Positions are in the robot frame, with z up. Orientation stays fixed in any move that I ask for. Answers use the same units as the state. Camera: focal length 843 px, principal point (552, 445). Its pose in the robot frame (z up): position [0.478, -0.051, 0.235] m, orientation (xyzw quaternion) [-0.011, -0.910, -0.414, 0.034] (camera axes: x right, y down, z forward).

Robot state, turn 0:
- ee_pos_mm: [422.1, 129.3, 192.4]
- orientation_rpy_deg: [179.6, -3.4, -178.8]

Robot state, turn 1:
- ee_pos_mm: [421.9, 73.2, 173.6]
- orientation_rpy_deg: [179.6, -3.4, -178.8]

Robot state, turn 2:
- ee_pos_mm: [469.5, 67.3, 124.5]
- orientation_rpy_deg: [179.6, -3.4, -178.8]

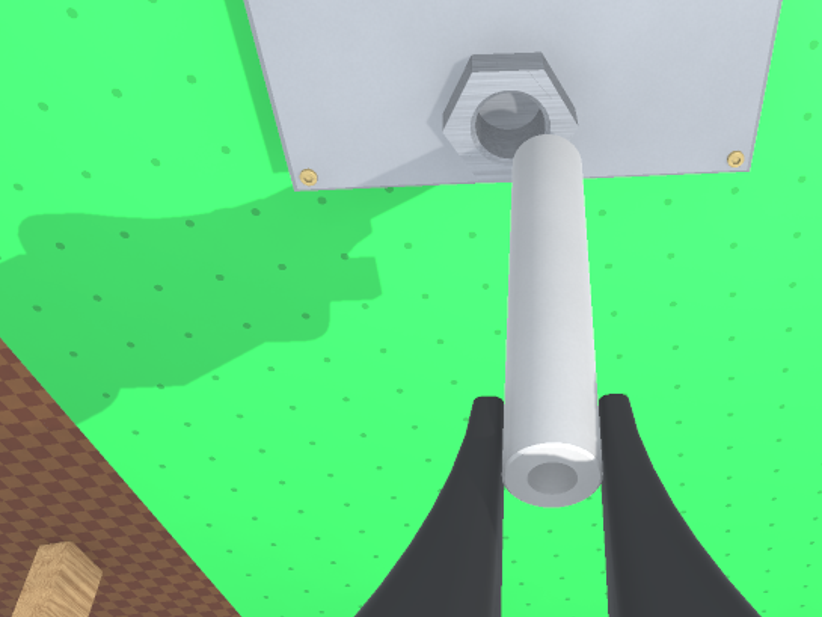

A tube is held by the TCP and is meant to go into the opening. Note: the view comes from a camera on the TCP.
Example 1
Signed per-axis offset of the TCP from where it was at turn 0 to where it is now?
[47.4, -62.0, -67.9]
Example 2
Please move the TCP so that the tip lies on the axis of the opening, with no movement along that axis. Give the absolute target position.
[478.5, 61.1, 124.5]
